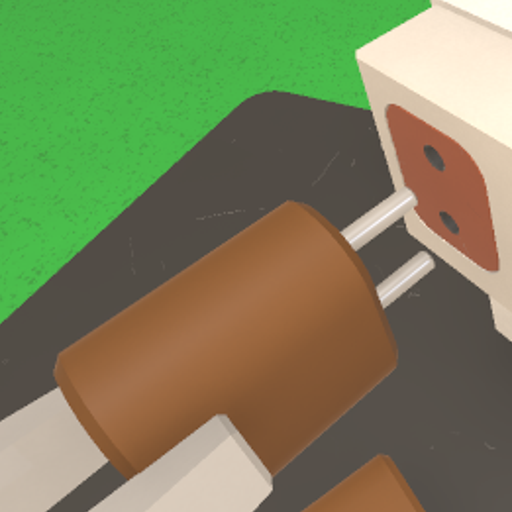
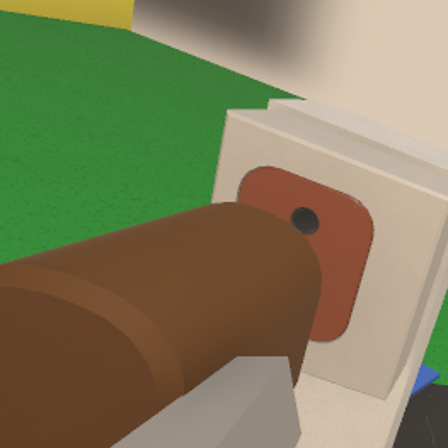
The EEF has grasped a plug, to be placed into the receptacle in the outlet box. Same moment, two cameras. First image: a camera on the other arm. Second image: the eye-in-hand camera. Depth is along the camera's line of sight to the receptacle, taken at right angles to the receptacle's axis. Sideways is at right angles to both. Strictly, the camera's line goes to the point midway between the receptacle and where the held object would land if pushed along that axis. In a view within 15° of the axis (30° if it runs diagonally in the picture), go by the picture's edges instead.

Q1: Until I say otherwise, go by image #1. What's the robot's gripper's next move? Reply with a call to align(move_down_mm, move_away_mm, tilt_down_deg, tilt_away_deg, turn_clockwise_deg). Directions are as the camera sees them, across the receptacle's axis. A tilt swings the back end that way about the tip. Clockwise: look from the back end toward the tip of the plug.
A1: align(-3.1, -0.3, 0, 0, 0)

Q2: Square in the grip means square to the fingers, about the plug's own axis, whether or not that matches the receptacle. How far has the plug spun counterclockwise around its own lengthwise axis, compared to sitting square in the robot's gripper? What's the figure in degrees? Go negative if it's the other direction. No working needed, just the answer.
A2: -21
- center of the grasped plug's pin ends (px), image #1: [420, 227]
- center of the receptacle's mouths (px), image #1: [442, 191]
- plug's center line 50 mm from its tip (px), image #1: [188, 408]
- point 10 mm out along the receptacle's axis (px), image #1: [404, 220]
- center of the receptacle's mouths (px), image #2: [295, 260]
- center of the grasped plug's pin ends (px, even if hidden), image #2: [287, 283]
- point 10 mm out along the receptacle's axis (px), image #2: [274, 272]
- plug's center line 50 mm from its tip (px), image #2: [114, 398]
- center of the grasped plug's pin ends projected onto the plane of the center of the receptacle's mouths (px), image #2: [302, 272]
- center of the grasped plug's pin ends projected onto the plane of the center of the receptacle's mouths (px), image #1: [450, 204]

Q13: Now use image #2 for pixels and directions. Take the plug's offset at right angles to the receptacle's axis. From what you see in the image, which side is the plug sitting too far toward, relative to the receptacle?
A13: The right

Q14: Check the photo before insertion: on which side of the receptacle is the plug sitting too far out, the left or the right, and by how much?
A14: The right, 1 mm
